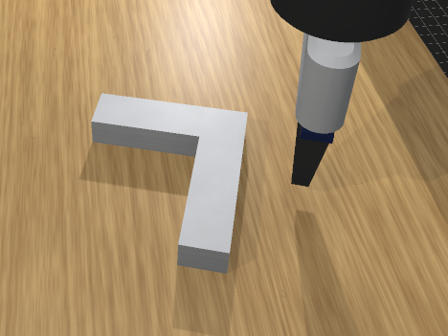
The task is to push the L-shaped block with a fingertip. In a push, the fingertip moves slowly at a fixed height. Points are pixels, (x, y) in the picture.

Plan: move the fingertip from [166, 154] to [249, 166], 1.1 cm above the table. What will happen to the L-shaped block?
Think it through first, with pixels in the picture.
In the picture, it goes mostly right.
The center of mass is at [188, 159].
The push's line passes through the center of mass.
Pushing right, through the center of mass, slides it with almost no turn.
Answer: It slides along with almost no turn.
